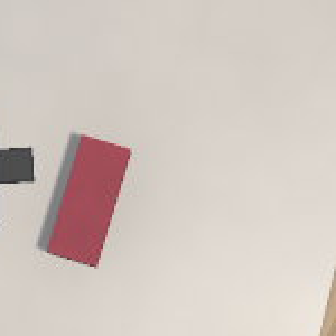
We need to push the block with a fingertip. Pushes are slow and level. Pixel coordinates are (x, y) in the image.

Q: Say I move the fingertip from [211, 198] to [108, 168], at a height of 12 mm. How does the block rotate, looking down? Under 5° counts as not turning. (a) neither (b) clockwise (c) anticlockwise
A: c
